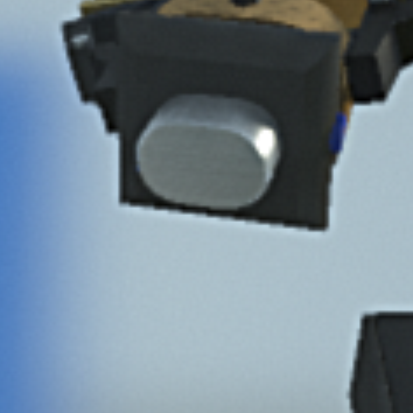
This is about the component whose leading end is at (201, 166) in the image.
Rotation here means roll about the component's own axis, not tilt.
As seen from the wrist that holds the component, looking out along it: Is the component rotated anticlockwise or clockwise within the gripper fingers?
anticlockwise
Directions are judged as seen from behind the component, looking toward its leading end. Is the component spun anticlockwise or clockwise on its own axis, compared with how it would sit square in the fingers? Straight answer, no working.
anticlockwise
